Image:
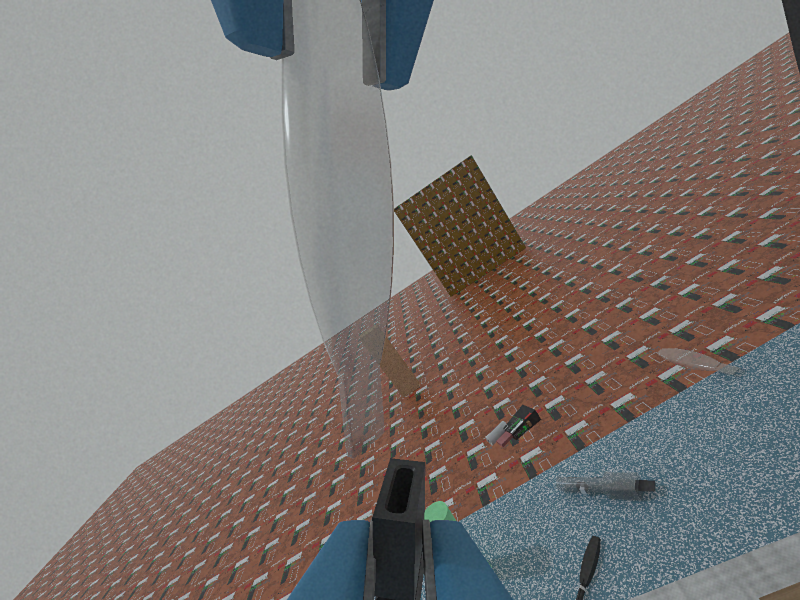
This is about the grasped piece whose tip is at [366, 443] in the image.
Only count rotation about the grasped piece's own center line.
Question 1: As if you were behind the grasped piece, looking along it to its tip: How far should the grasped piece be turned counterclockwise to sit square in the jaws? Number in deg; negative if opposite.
-7

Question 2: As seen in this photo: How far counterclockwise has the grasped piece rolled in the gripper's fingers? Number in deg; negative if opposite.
7

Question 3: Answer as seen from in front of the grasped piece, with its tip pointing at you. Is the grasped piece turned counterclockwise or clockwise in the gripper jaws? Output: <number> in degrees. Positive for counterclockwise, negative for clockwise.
-7

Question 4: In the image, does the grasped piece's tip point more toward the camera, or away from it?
Away

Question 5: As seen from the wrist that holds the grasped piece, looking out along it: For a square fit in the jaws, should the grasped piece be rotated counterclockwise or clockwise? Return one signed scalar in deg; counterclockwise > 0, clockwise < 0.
-7
